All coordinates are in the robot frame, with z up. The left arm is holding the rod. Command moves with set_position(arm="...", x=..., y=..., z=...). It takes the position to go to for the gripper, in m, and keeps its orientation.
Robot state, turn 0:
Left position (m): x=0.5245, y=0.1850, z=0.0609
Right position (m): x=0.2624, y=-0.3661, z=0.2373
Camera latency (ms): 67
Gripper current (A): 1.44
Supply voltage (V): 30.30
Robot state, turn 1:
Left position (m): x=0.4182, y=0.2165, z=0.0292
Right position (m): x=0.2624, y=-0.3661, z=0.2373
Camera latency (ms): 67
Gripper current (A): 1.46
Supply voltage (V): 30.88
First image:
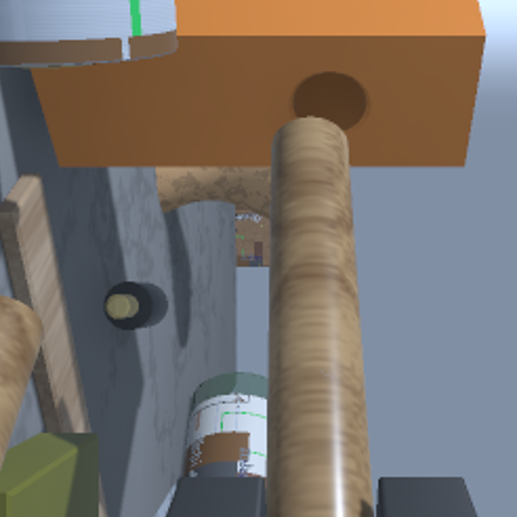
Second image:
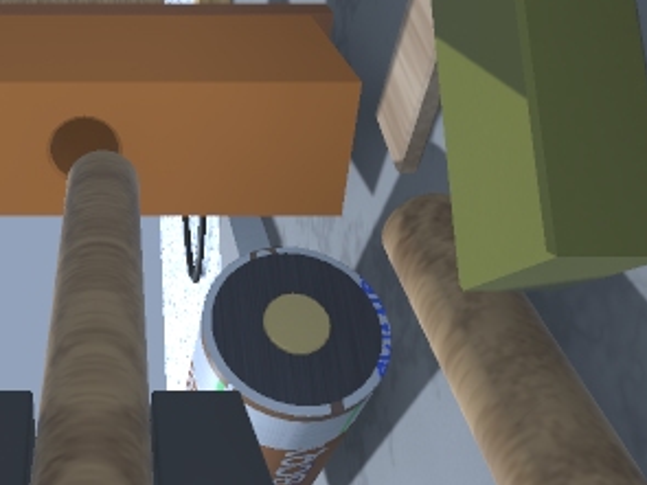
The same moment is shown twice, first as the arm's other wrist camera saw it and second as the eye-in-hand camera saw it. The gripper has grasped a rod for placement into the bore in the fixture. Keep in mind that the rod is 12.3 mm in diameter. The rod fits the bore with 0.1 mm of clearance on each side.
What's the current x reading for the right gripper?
0.2624
